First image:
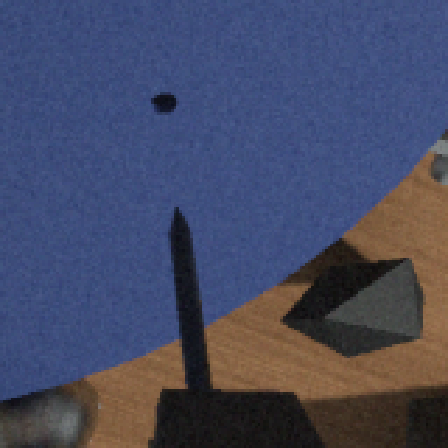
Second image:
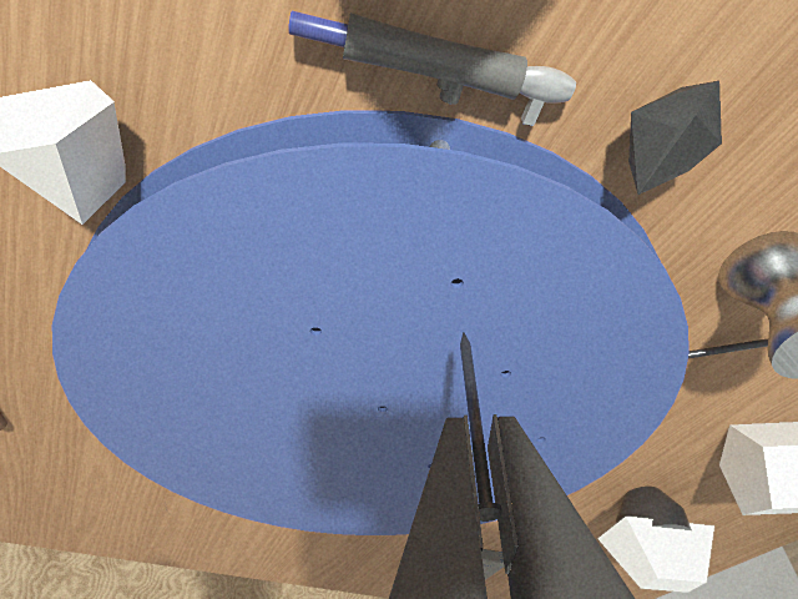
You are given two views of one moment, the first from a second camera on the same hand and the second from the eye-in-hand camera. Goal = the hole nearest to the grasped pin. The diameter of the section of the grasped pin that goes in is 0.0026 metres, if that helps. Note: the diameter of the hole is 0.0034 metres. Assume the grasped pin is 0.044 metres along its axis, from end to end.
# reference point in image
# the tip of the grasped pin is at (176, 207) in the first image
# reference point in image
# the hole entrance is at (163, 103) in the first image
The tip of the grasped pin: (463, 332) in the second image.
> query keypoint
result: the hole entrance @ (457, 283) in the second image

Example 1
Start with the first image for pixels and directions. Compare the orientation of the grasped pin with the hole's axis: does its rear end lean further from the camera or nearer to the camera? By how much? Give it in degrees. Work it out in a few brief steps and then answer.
If it were straight, the grasped pin would be seen about 48° from end-on
It's seen about 48° from end-on
Its rear end leans 48 - 48 = 0°
Answer: 0°
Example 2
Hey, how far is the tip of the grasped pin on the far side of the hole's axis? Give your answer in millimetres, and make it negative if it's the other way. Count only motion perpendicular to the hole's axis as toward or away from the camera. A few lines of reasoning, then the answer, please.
The first image: tip at (176, 207), hole at (163, 103)
The second image: tip at (463, 332), hole at (457, 283)
Let g be the gap along the axis, d the offset away from the first image's camera, and s the offset to the right in the first image
s ≈ 0.0 mm
In the first image it looks 11.8 mm out along the axis: 0.68 g + 0.73 d = 11.8
In the second image it looks 0.0 mm across the axis (right is positive): 1.0 d - 0.07 s = 0.0
Solving: g = 17.4 mm, d = 0.0 mm
Answer: 0.0
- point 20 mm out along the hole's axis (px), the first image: (179, 226)
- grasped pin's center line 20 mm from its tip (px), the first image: (195, 356)
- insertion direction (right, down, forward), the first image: [-0.01, -0.70, 0.71]
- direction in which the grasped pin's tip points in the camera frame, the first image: [-0.01, -0.70, 0.71]
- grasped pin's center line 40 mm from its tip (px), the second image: (484, 492)
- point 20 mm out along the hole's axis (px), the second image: (464, 341)
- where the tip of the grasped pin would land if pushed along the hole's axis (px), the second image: (457, 283)
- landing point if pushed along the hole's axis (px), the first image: (163, 103)
